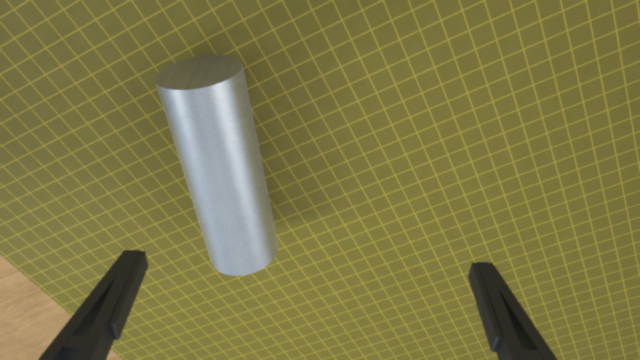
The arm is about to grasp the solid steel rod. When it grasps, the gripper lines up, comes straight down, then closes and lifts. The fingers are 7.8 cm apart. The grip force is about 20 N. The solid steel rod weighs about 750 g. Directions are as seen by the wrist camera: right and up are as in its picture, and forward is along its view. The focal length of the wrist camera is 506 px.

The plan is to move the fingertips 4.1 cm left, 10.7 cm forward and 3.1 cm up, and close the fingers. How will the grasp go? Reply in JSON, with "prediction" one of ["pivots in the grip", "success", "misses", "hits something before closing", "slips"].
{"prediction": "success"}

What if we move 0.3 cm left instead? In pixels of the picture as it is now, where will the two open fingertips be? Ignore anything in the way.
(133, 258) and (455, 269)

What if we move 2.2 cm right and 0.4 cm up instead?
(236, 242) and (557, 253)

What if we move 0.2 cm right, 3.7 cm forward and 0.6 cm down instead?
(192, 258) and (439, 267)

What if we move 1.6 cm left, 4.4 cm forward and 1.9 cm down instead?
(144, 295) and (381, 303)
